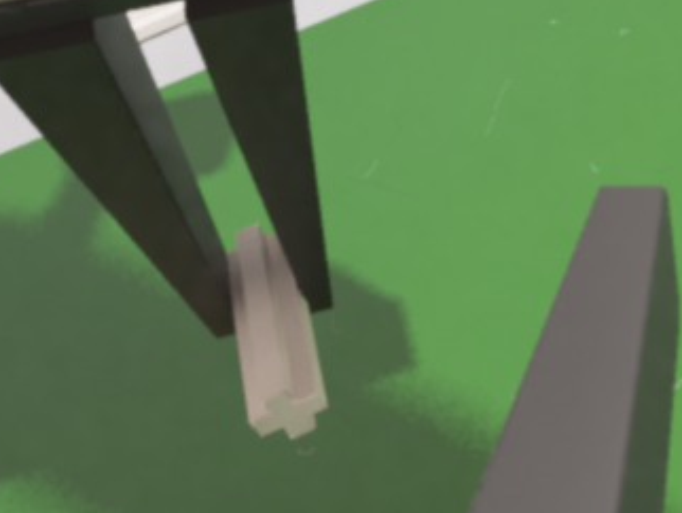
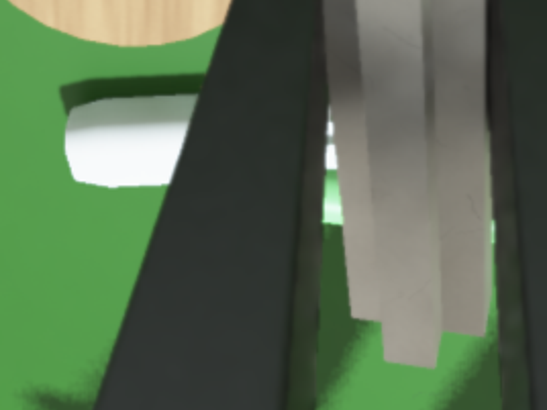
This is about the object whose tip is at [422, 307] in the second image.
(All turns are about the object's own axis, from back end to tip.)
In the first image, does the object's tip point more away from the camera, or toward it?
Toward

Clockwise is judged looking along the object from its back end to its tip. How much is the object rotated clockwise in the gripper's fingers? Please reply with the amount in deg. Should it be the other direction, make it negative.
+11

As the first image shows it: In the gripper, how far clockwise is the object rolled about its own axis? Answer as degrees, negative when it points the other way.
-11

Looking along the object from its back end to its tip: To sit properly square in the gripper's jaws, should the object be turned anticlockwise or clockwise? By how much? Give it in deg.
Anticlockwise, 11 degrees
